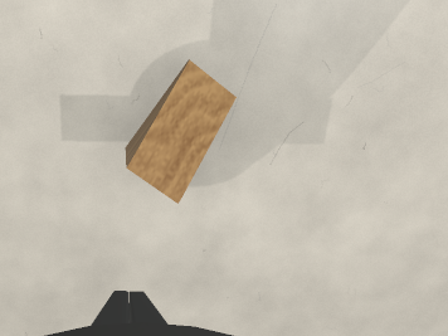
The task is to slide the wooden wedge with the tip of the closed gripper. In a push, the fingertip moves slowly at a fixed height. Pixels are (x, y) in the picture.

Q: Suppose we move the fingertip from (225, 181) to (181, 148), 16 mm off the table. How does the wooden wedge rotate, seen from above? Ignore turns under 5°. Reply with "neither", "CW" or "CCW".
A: neither
